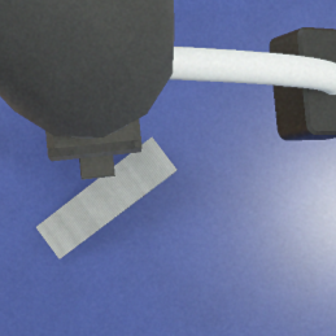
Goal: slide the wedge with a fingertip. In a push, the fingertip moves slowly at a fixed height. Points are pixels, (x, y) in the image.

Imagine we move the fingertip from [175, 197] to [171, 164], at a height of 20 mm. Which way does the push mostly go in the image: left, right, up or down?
up

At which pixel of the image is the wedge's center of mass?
[121, 187]

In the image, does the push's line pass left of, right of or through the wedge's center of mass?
Right of it

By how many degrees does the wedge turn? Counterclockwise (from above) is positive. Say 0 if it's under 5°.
18
